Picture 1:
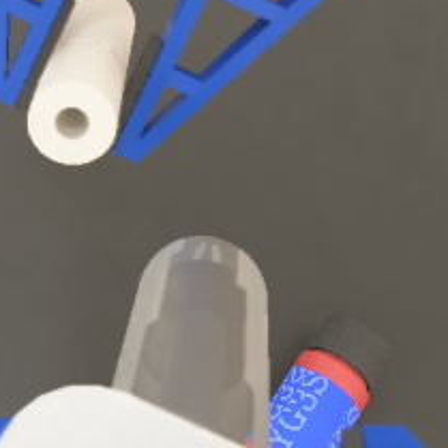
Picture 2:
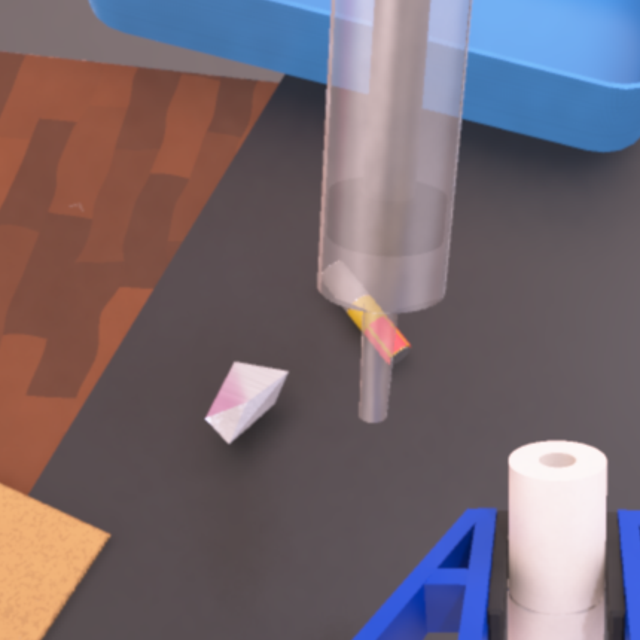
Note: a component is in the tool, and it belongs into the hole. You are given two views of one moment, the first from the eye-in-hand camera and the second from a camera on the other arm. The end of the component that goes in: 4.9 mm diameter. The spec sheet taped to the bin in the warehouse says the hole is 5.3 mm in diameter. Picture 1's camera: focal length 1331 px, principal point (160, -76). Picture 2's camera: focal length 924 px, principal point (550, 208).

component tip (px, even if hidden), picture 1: (207, 254)
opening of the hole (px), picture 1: (72, 123)
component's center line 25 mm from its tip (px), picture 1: (201, 311)
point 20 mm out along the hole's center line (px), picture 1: (56, 182)
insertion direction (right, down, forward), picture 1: [0.04, -0.25, 0.97]
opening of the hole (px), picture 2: (557, 460)
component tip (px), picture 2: (373, 415)
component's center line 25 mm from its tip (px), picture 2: (384, 255)
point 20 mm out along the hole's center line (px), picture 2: (558, 316)
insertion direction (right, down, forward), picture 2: [-0.01, 0.99, 0.13]
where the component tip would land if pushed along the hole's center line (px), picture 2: (373, 432)
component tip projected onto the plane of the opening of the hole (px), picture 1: (207, 246)
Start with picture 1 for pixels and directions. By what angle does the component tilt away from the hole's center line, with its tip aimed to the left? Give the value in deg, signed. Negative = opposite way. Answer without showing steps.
-3
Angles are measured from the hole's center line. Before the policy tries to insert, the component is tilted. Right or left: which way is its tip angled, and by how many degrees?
Right, 3 degrees
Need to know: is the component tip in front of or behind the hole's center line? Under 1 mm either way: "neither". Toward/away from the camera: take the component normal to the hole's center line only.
behind
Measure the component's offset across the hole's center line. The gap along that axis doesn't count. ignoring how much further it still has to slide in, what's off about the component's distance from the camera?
it's too far
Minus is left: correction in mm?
-23 mm
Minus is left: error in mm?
23 mm
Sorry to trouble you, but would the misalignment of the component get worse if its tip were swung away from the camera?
Yes
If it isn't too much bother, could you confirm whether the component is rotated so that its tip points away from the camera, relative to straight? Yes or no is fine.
Yes
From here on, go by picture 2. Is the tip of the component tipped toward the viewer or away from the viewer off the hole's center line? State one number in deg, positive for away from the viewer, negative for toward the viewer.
10
